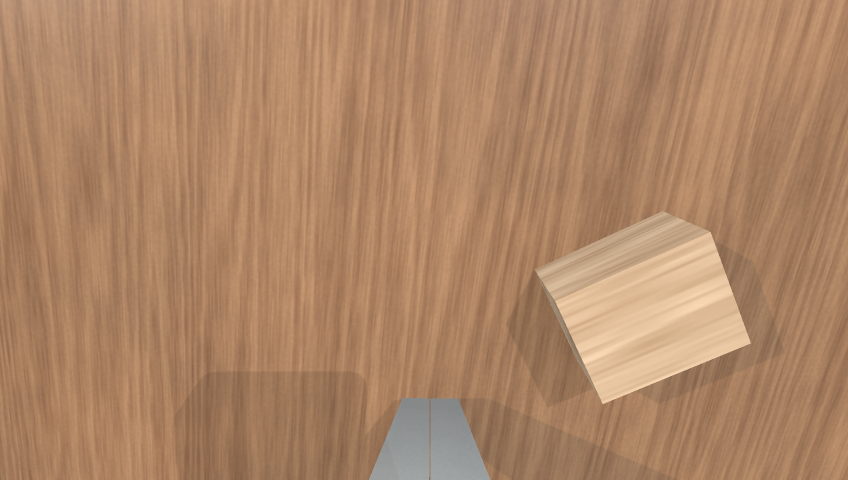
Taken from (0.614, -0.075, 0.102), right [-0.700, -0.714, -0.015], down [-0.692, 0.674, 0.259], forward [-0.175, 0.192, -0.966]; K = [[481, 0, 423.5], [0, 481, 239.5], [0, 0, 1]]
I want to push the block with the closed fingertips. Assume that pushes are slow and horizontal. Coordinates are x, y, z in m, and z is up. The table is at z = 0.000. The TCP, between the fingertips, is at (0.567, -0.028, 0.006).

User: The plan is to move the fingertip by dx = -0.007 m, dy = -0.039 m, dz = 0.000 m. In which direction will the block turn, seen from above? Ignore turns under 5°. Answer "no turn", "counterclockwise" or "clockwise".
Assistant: no turn
